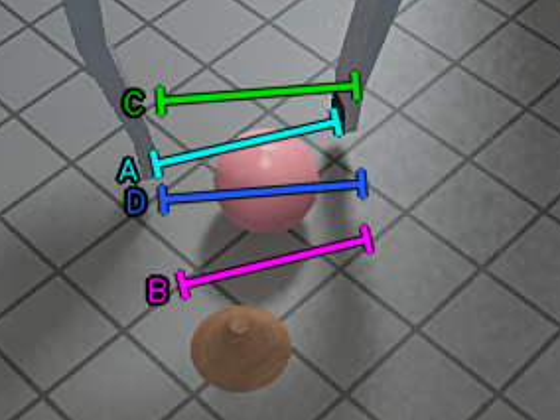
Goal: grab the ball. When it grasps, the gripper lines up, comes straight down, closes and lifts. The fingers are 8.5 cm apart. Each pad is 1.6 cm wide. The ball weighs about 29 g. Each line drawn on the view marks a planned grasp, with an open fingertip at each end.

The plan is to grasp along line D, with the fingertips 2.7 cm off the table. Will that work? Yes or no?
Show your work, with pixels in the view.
Open fingertips: (162, 199) and (361, 183)
Way in: clear.
The fingers overlap it by 1.9 cm from their tips.
Width at the pads: 4.3 cm
Once gripped, the pads press on it about 10° from head-on.
Weight: about 29 g
Center of mass: (266, 181), 0.9 cm horizontally from the middle of where it's gripped
The pads can hold that.
Answer: Yes
